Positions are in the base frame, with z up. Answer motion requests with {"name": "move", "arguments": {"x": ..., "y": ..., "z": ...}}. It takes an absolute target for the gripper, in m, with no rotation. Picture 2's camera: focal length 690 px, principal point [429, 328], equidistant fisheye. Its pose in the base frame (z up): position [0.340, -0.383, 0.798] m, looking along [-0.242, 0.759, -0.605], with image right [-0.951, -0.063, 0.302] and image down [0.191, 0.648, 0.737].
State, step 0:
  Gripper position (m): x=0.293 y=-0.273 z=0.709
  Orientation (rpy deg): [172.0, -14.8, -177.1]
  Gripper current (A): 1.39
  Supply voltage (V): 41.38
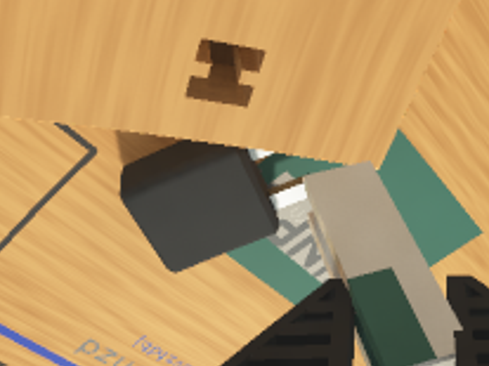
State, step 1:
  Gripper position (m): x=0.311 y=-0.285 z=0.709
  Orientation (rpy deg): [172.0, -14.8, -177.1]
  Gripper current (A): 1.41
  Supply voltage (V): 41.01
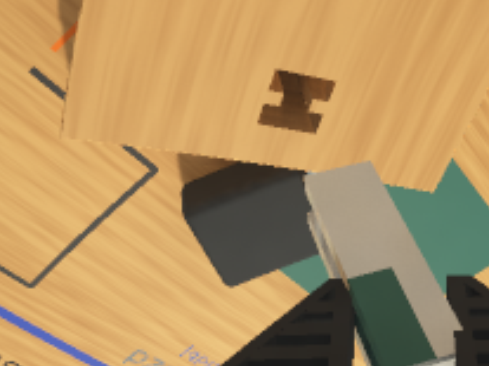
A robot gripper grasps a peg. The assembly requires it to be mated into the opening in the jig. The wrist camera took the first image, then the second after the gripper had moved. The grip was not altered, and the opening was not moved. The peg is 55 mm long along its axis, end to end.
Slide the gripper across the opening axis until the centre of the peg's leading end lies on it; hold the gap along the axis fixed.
{"name": "move", "arguments": {"x": 0.314, "y": -0.285, "z": 0.709}}
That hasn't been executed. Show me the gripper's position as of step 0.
x=0.293 y=-0.273 z=0.709
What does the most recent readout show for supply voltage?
41.01 V
